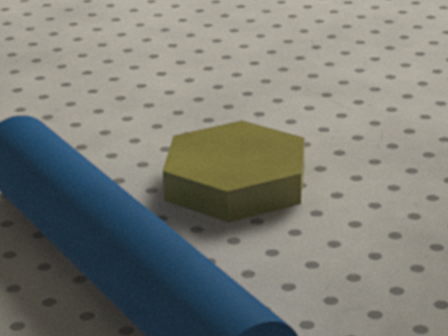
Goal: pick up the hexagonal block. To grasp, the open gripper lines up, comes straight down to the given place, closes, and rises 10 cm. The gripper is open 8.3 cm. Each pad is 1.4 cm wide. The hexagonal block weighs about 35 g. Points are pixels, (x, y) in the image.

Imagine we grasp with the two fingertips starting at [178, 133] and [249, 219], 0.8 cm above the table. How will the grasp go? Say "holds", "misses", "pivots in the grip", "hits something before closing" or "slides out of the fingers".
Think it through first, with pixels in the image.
Way in: clear.
The fingers overlap it by 0.7 cm from their tips.
Width at the pads: 5.6 cm
Once gripped, the pads press on it head-on.
Weight: about 35 g
Center of mass: [235, 168], 1.1 cm horizontally from the middle of where it's gripped
The pads can hold that.
Answer: holds
